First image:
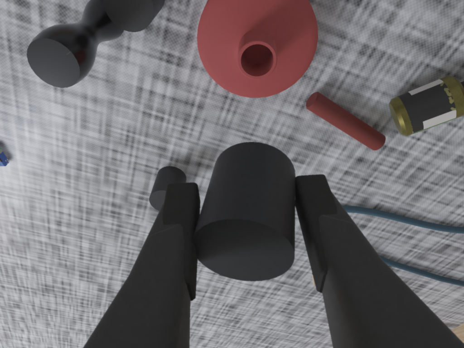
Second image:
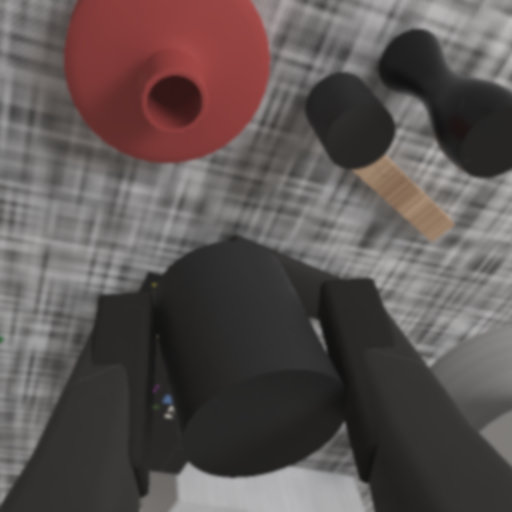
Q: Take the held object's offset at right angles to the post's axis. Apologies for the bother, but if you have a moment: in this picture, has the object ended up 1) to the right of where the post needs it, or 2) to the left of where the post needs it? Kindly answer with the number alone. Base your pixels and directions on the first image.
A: 2
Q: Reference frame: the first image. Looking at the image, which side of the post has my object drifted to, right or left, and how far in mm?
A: Left, 2 mm
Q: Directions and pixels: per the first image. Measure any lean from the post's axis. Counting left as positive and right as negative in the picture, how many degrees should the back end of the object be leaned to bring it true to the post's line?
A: -5.8°
